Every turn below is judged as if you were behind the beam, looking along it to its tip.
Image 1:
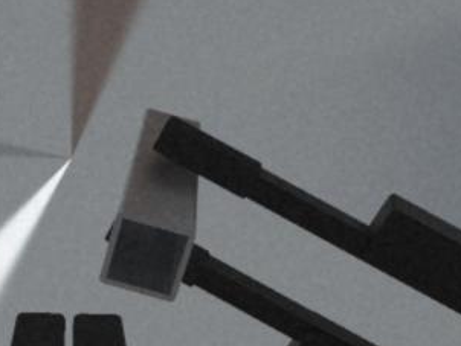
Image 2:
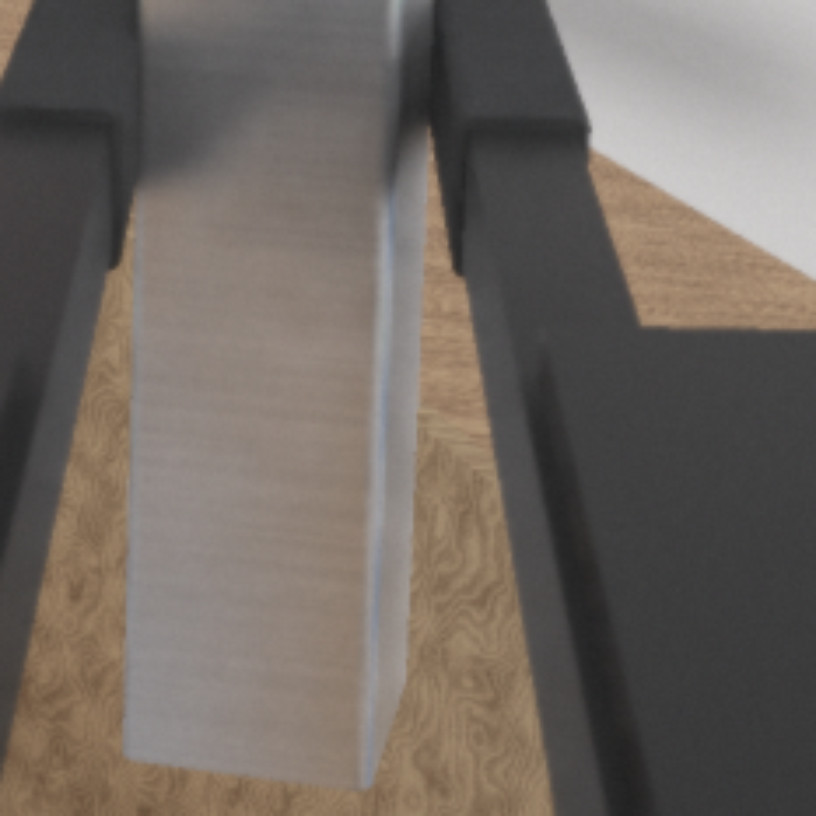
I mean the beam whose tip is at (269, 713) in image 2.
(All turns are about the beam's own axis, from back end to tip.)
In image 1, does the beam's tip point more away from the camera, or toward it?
toward

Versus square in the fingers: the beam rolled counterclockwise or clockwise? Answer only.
clockwise
